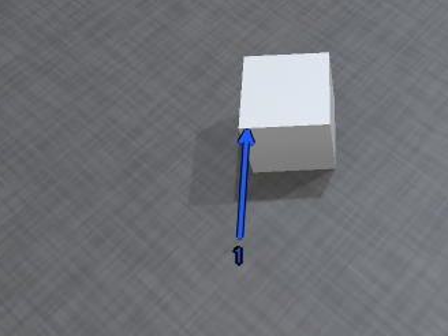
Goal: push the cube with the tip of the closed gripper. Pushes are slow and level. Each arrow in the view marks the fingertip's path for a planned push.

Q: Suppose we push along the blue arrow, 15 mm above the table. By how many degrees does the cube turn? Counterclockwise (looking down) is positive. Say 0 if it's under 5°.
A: -23

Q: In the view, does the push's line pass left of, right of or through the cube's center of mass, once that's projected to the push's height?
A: Left of it

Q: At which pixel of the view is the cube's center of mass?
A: [290, 113]

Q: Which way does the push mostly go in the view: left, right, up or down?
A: up
